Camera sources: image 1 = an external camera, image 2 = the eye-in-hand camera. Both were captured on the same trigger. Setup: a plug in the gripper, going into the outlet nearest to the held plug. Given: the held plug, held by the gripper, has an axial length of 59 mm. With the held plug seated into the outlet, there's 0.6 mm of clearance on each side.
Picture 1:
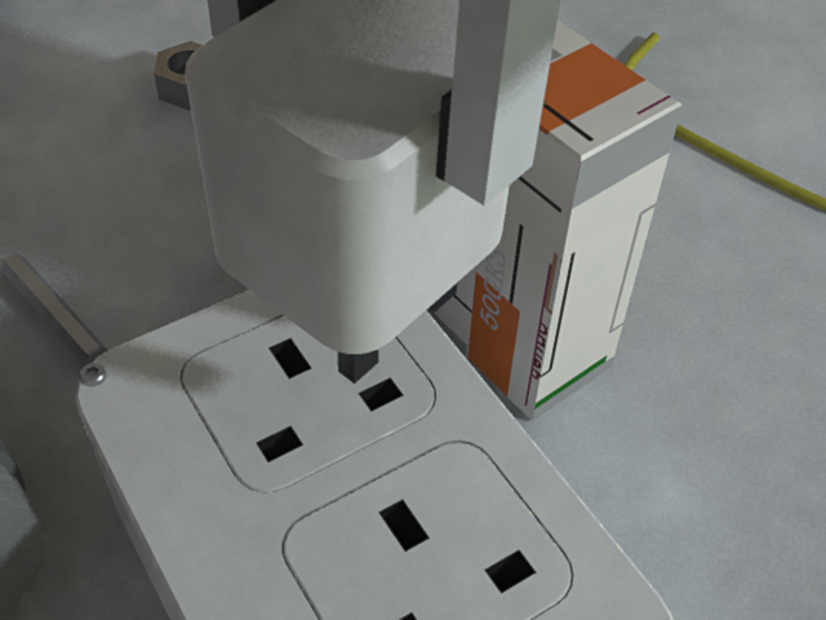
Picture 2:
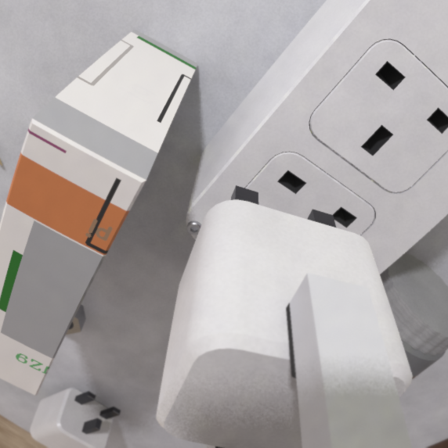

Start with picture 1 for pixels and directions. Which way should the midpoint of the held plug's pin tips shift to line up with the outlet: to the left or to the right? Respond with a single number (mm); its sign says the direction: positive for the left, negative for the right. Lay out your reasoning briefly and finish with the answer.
Tip at (361, 305), outlet at (307, 384)
Gap along the axis ≈ 16.3 mm
Pushed straight in, it lands at (362, 358)
Its miss has a component of 56.5 px to the right
Scale that way ≈ 5.07 px/mm
Offset = 56.5 / 5.07 = 11.1 mm
Answer: +11.1
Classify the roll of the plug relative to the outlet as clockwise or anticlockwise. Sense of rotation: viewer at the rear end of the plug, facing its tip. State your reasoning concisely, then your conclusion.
Across its tip, its midline runs from (317, 274) to (407, 338)
Matched to the outlet, that would run from (331, 265) to (392, 348)
So it's rolled about 17° anticlockwise
Answer: Anticlockwise
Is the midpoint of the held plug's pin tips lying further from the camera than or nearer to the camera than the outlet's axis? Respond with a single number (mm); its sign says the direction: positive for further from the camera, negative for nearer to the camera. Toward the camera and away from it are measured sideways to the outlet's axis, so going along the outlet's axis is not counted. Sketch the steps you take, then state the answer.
Picture 1: tip at (361, 305), outlet at (307, 384)
Picture 2: tip at (270, 232), outlet at (299, 219)
Let g be the gap along the axis, d the offset away from picture 1's camera, and s the offset to the right in picture 1
s ≈ 11.1 mm
In picture 1 it looks 13.5 mm out along the axis: 0.6 g + 0.8 d - 0.04 s = 13.5
In picture 2 it looks -8.5 mm across the axis (right is positive): -0.95 d - 0.31 s = -8.5
Solving: g = 16.1 mm, d = 5.3 mm
Answer: +5.3
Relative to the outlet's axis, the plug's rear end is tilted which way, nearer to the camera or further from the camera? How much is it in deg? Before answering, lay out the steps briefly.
If it were straight, the plug would be seen about 41° from end-on
It's seen about 39° from end-on
Its rear end leans 41 - 39 = 2° nearer to the camera, so its tip points further from the camera
Answer: Nearer, 2°
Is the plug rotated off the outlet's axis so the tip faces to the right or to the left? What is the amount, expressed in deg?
Left, 1°
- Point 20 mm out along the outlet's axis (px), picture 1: (301, 318)
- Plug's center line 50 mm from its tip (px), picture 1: (360, 95)
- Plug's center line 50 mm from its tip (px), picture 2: (278, 379)
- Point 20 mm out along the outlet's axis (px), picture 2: (303, 260)
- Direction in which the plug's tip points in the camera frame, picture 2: [0.00, -0.43, 0.90]
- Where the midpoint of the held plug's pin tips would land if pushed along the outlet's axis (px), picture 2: (269, 200)
